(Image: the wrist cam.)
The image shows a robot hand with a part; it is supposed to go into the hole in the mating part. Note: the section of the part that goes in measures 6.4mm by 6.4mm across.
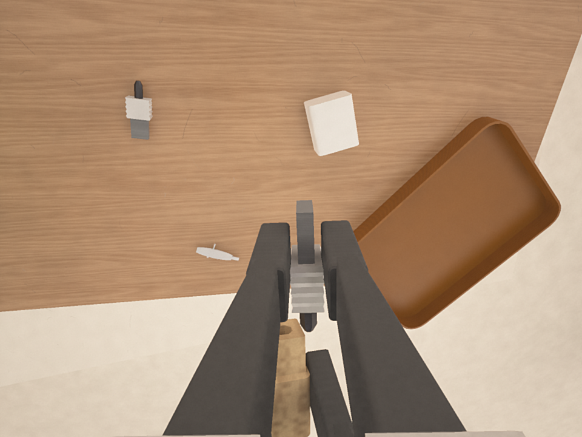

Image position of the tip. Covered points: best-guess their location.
(308, 329)
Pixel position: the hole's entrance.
(282, 329)
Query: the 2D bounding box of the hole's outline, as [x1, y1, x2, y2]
[273, 324, 292, 334]
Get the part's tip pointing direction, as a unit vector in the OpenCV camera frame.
[0.04, 0.95, 0.32]
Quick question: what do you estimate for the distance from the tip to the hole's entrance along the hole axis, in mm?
3.1
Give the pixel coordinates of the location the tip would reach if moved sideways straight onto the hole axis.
(282, 322)
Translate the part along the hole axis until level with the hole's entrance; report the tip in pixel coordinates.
(308, 337)
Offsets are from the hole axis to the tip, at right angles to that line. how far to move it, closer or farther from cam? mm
farther, 6.1 mm
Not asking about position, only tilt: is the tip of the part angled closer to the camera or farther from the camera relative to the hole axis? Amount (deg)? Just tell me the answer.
7.6° farther
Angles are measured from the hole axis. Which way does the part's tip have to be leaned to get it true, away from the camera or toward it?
Toward
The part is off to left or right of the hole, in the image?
Right
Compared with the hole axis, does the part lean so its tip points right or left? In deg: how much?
1.3° right
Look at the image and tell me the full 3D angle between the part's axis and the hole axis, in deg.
7.7
